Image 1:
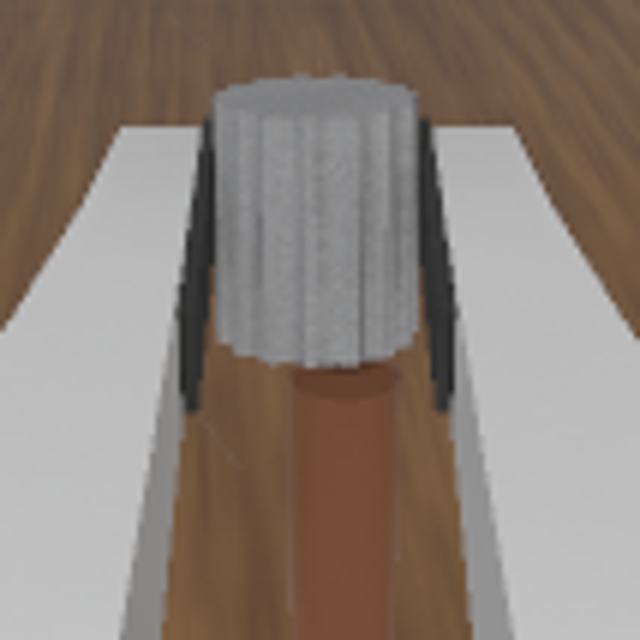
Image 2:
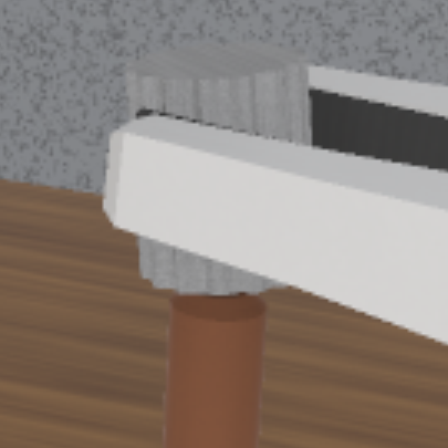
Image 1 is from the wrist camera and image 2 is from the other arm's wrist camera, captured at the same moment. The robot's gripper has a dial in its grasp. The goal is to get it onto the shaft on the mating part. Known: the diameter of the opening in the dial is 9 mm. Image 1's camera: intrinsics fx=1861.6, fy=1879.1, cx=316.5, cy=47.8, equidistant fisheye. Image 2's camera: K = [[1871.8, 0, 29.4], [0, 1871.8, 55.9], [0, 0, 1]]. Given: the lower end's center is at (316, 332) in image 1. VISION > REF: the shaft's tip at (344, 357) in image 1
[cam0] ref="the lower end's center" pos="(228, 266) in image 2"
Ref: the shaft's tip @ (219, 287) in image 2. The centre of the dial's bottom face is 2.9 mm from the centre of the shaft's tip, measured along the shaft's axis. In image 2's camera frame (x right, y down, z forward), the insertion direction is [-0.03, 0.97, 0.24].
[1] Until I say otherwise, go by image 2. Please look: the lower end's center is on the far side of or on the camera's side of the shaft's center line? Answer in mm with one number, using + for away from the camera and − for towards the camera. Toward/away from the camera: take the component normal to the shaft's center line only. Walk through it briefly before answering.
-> Image 2: lower end at (228, 266), shaft at (219, 287)
Image 1: lower end at (316, 332), shaft at (344, 357)
Let g be the gap along the axis, d the offset away from image 2's camera, and s the offset to the right in image 2
s ≈ 0.7 mm
In image 2 it looks 1.8 mm out along the axis: 0.93 g + 0.36 d = 1.8
In image 1 it looks -2.2 mm across the axis (right is positive): 0.94 d + 0.35 s = -2.2
Solving: g = 2.9 mm, d = -2.6 mm
Final answer: -2.6

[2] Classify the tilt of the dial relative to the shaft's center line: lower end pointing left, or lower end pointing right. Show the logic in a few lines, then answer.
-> Lower end at (228, 266)
10 mm back along its center line: (221, 155)
If it were straight, that would be at (235, 157)
The difference has a component of 13.8 px left
At about 11.7 px/mm, that's 13.8 / 11.7 = 1.2 mm
Its back end leans asin(1.2 / 10) = 7° that way, so its lower end points right
Final answer: Right
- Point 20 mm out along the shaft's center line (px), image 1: (345, 114)
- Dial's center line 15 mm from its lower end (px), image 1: (315, 141)
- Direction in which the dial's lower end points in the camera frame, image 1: [0.00, 0.98, 0.18]
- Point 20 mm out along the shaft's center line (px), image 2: (231, 69)
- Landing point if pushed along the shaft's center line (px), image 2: (227, 298)
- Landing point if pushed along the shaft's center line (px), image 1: (316, 366)
